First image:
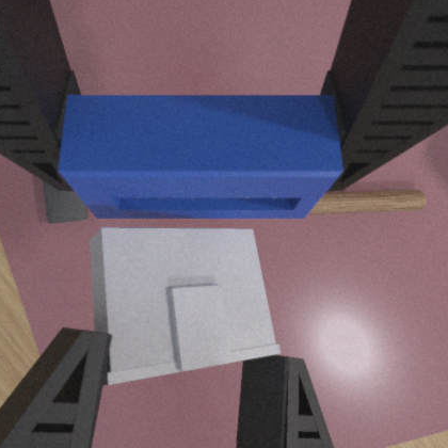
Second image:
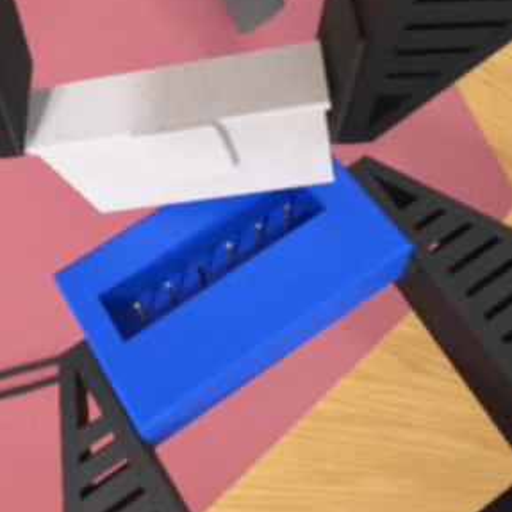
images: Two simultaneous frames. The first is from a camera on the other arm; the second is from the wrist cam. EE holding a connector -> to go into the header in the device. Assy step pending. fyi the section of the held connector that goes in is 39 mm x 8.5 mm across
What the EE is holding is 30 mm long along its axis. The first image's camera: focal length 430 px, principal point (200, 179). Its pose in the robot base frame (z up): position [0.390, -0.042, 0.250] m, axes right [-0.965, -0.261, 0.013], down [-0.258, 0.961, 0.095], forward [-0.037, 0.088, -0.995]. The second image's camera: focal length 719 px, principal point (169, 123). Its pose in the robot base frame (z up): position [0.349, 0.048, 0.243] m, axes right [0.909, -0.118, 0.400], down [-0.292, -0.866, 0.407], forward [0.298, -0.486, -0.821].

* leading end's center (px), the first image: (176, 232)
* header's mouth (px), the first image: (206, 204)
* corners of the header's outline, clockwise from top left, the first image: (111, 197), (302, 197), (293, 210), (119, 210)
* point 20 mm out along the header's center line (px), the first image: (207, 299)
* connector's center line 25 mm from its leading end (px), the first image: (191, 345)
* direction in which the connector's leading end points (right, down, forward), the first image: [-0.15, -0.92, 0.37]
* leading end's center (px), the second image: (212, 174)
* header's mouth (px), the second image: (213, 251)
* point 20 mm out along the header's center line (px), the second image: (201, 202)
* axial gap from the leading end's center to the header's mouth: 4 mm
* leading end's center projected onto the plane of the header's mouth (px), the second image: (214, 183)
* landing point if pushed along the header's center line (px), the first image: (176, 217)
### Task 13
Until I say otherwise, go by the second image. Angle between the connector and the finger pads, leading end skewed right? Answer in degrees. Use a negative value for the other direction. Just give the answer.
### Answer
13
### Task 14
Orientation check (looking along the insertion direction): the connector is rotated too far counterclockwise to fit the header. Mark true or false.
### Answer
False
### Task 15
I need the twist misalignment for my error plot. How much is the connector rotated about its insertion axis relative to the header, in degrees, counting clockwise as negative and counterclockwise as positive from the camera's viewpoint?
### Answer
-30°
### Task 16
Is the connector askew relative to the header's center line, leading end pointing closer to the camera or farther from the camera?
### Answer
farther
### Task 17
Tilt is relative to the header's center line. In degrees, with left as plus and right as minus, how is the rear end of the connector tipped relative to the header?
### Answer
+8°
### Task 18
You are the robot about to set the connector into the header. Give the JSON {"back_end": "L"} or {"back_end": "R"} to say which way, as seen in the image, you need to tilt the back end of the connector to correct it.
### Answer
{"back_end": "R"}
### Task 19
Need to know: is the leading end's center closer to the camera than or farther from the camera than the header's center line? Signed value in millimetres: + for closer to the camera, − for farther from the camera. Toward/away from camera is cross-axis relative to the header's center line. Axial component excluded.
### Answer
-12
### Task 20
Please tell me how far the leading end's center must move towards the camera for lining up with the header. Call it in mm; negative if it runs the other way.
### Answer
12
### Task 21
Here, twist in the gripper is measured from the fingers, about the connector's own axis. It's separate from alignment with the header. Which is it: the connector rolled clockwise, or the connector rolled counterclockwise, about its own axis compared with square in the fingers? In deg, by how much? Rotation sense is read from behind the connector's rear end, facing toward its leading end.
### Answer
counterclockwise, 1°
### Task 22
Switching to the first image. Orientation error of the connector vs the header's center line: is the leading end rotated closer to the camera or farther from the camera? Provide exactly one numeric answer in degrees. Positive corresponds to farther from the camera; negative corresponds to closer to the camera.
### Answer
1
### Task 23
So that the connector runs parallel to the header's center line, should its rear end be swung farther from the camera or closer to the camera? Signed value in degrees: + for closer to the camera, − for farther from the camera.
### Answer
-1
